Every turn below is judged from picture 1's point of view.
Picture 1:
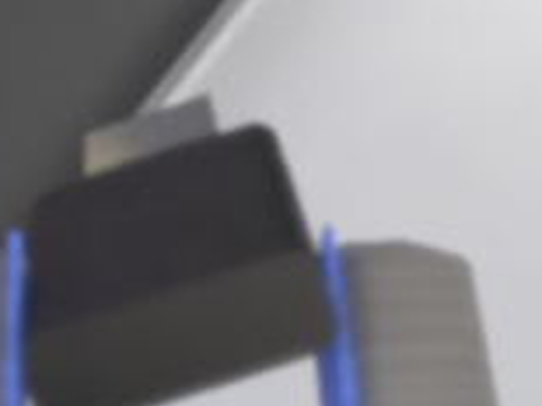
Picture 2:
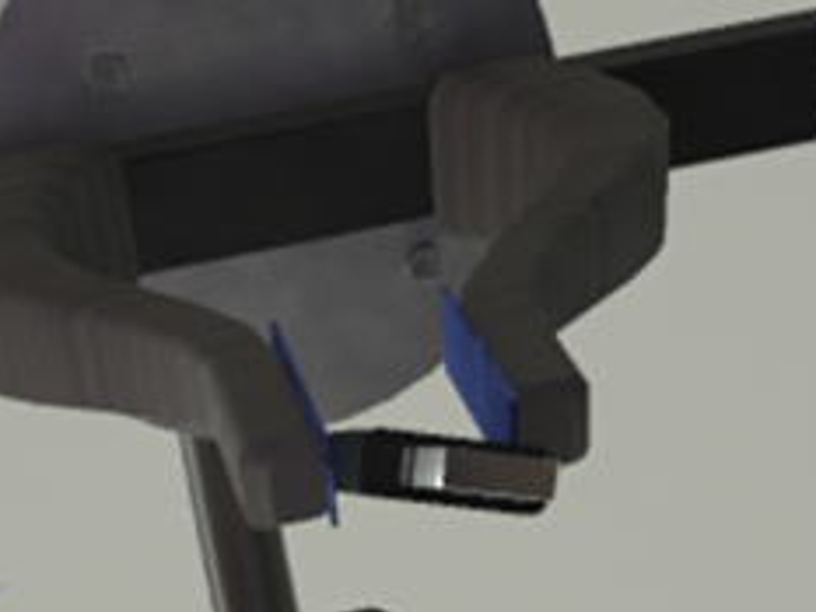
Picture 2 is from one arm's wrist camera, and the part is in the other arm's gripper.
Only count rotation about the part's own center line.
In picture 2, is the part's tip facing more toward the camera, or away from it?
Toward

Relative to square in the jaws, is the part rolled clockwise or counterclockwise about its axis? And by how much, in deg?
Counterclockwise, 18°
